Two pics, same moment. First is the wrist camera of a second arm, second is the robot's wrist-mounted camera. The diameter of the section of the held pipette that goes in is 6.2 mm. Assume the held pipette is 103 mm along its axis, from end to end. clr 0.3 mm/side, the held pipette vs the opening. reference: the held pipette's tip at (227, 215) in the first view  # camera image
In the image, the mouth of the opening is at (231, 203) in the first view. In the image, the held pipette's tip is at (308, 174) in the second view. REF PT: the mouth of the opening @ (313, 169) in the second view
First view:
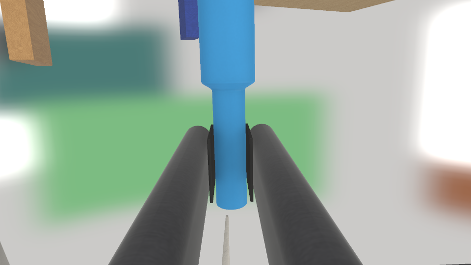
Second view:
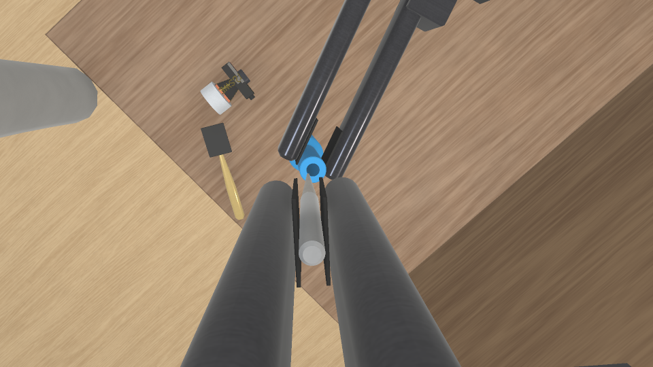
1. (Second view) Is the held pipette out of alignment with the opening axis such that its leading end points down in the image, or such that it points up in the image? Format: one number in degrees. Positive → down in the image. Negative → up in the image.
0
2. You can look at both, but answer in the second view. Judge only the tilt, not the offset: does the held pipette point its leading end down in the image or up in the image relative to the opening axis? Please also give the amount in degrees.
0°
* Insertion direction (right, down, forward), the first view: [-0.02, -0.98, -0.19]
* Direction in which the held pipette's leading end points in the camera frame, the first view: [0.03, -0.98, -0.22]
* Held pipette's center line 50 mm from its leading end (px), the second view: (309, 200)
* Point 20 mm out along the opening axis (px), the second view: (316, 177)
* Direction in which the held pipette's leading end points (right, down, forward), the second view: [-0.05, -0.21, 0.98]
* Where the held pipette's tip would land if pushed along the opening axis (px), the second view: (307, 172)
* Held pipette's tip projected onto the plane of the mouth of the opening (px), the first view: (226, 201)
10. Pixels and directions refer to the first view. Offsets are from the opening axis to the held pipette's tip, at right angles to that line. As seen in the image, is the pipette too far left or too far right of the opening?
Too far left
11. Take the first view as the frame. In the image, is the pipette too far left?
Yes
